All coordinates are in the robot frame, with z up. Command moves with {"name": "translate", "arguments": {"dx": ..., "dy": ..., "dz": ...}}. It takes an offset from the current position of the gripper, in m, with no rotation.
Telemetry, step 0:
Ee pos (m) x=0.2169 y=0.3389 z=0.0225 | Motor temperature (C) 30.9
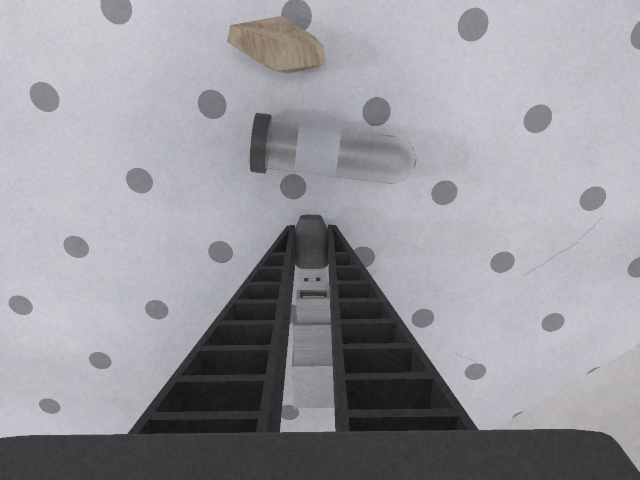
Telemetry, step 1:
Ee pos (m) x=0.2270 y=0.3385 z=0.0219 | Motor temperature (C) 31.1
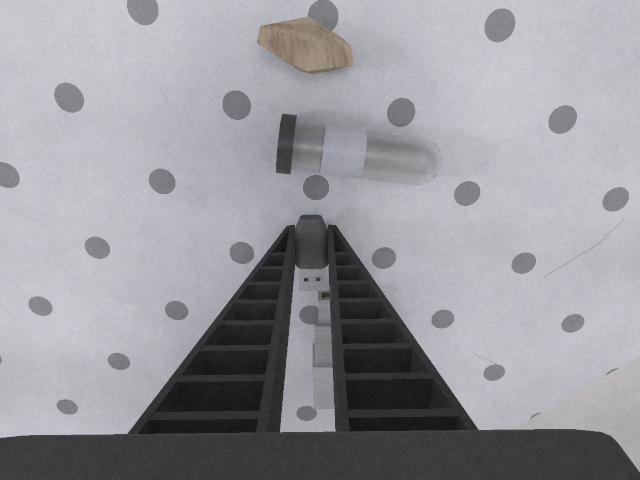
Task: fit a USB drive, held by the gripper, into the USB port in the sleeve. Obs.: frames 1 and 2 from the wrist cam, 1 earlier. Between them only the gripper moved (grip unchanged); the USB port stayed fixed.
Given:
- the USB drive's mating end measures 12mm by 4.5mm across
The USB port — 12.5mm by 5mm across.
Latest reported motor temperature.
31.1 C
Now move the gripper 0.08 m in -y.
{"name": "translate", "arguments": {"dx": 0.0000, "dy": -0.0800, "dz": 0.0000}}
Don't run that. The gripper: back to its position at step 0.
{"name": "translate", "arguments": {"dx": -0.0101, "dy": 0.0004, "dz": 0.0006}}
